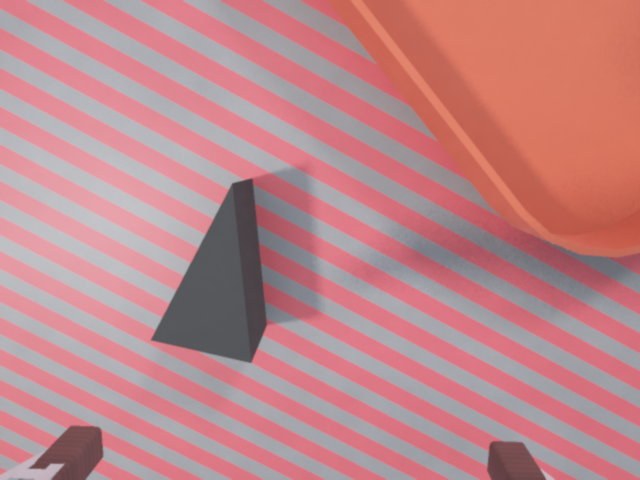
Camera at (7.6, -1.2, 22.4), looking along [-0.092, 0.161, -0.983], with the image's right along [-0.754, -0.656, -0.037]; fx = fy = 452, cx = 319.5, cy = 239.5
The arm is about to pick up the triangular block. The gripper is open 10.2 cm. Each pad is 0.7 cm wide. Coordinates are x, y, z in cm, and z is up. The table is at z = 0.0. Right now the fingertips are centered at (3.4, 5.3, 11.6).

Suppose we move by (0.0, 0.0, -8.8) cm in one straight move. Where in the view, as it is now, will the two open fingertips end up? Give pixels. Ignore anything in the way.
(200, 323) and (423, 329)

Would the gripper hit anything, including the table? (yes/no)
yes
